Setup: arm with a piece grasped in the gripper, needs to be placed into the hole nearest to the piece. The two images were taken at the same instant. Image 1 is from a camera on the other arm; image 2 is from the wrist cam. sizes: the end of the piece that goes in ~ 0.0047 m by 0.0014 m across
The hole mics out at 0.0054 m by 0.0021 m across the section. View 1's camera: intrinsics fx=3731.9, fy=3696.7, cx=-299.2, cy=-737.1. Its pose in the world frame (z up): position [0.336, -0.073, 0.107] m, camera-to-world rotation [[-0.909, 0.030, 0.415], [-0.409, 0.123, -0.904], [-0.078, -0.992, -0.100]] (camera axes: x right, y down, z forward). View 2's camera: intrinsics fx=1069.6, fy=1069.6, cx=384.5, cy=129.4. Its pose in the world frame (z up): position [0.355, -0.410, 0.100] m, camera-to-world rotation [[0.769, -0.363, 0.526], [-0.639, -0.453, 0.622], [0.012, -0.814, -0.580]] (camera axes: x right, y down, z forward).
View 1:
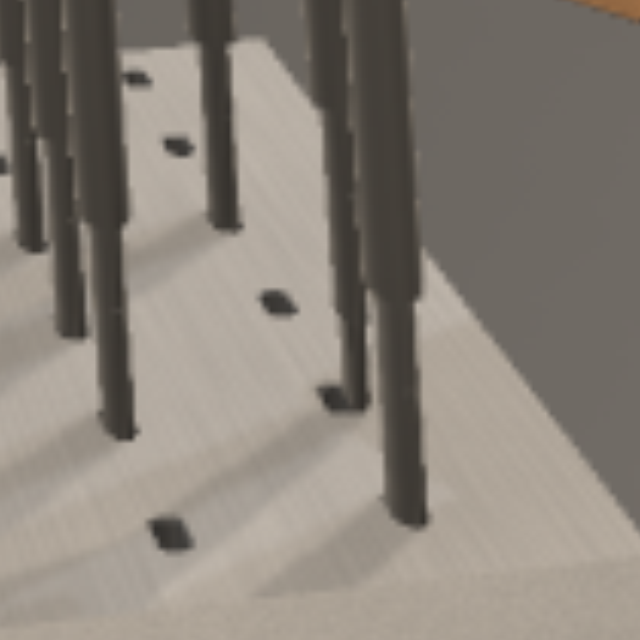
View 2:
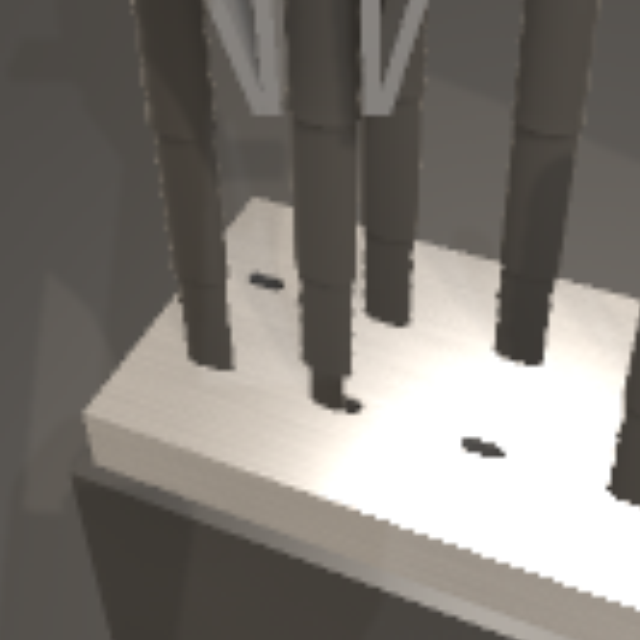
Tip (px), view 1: (357, 403)
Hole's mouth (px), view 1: (337, 398)
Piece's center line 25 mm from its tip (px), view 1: (335, 79)
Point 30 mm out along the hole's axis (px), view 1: (313, 13)
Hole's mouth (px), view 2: (340, 402)
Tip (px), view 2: (326, 404)
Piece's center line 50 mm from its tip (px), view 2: (323, 84)
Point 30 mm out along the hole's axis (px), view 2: (337, 228)
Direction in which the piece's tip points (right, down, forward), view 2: [-0.02, 0.81, 0.58]
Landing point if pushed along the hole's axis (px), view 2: (326, 405)
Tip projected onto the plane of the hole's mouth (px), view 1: (357, 405)
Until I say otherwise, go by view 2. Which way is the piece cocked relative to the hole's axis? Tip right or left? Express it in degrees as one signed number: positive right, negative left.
-1
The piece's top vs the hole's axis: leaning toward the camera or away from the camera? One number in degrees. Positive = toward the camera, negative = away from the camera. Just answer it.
0
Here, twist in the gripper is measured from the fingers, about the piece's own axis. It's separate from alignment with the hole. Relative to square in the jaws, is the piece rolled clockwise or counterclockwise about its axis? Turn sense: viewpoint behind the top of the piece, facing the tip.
Clockwise
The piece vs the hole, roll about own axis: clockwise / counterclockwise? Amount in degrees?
Can't tell exactly from this view: probably between 18° clockwise and 14° counterclockwise. I'd look again from closer, or from another side.
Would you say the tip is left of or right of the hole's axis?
Left
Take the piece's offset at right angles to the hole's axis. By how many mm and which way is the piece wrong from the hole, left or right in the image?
2 mm left
